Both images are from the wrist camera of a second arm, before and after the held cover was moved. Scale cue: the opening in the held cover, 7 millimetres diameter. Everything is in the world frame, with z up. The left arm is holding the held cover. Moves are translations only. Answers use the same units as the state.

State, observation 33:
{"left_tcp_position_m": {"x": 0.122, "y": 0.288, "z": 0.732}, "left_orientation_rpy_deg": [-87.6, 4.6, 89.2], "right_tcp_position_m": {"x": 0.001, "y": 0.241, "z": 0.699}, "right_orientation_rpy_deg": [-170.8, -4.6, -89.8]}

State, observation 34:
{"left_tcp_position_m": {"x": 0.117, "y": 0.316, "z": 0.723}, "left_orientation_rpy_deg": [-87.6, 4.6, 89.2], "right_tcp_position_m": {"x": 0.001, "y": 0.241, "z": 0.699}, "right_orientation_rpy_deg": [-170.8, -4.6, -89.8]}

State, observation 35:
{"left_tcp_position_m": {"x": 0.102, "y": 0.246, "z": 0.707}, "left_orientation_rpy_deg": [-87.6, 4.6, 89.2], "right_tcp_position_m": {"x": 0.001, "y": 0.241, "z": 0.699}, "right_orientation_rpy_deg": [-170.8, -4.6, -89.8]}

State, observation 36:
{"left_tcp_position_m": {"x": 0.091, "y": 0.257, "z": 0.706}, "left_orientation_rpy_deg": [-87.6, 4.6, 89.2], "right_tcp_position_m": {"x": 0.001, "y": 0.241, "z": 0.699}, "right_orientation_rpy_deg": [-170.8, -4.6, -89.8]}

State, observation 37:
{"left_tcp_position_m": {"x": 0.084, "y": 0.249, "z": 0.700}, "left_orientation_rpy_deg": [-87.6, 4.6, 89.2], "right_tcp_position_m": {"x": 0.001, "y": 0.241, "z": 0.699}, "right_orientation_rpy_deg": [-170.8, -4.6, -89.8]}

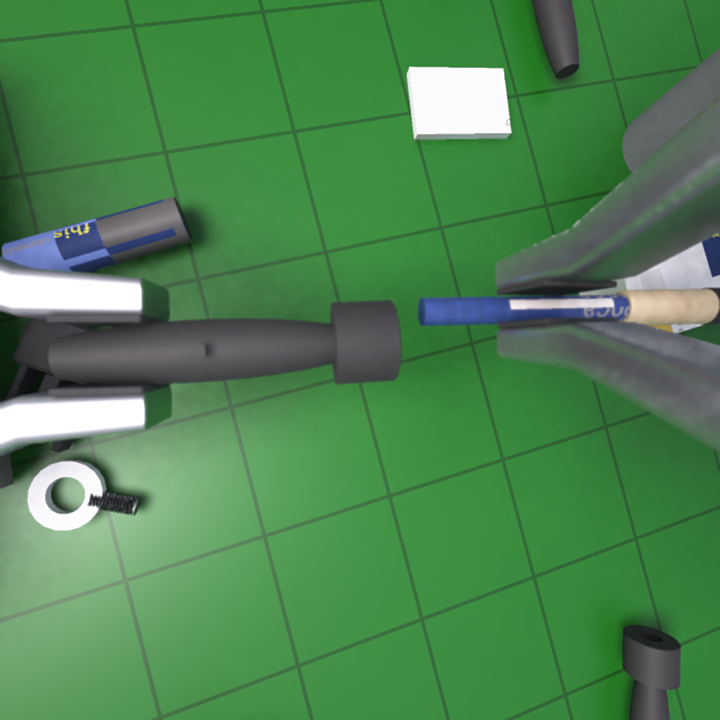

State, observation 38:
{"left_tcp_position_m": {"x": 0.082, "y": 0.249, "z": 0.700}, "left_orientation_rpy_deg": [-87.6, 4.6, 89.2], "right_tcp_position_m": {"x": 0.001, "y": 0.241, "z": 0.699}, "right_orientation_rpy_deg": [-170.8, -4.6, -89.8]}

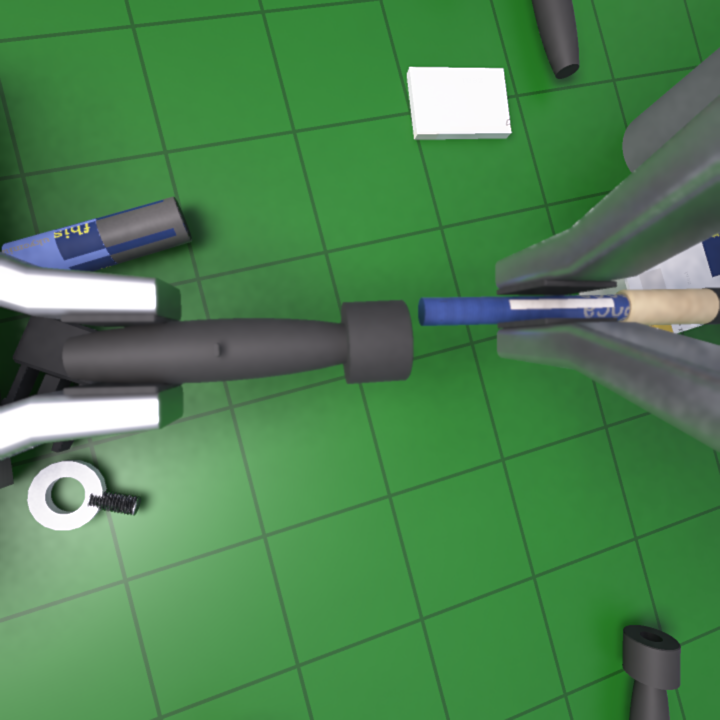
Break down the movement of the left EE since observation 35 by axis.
{"x": -0.020, "y": 0.003, "z": -0.007}
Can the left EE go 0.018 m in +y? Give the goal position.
{"x": 0.082, "y": 0.267, "z": 0.700}
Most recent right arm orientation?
[-170.8, -4.6, -89.8]
